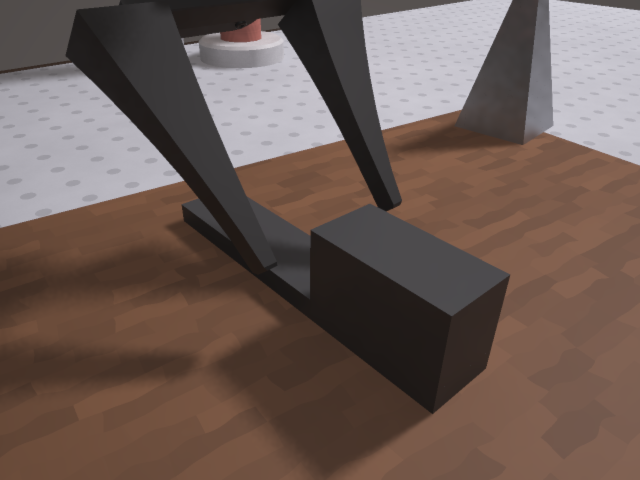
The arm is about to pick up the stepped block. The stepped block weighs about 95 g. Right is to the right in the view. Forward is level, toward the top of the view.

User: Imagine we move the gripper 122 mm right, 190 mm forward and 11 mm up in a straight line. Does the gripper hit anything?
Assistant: Yes.
